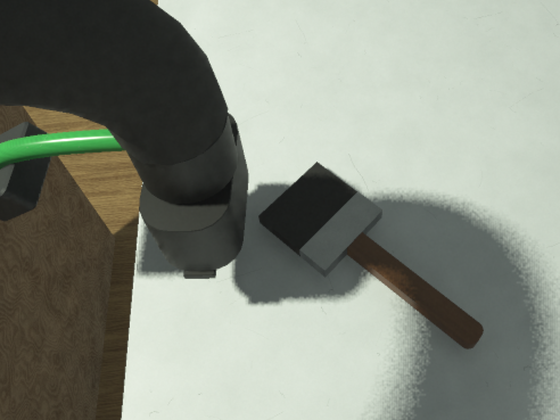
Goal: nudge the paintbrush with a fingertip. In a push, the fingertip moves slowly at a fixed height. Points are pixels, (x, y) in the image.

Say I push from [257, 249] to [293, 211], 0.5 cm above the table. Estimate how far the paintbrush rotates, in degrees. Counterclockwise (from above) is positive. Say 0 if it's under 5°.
-16
